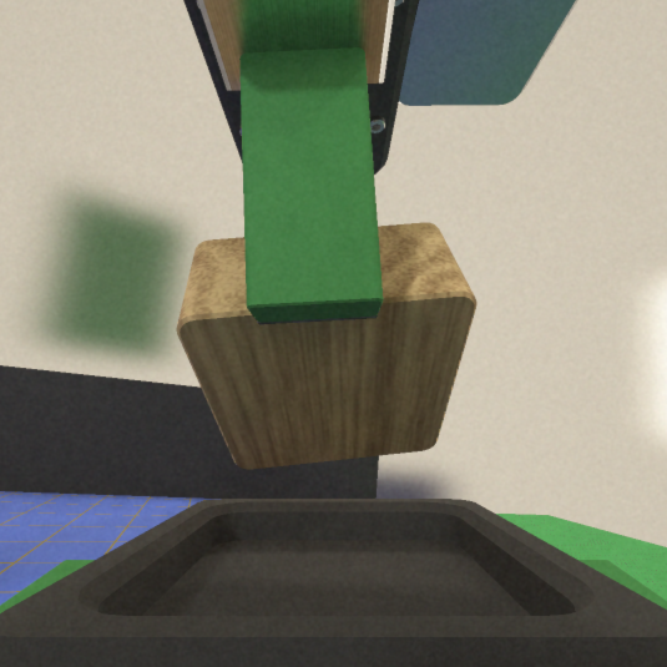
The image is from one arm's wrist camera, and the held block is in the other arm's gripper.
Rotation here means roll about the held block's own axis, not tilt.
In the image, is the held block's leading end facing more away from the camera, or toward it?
toward
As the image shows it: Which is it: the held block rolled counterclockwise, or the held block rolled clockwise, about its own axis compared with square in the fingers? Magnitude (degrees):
clockwise, 2 degrees
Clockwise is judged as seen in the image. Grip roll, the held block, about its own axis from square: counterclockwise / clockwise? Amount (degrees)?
clockwise, 2 degrees
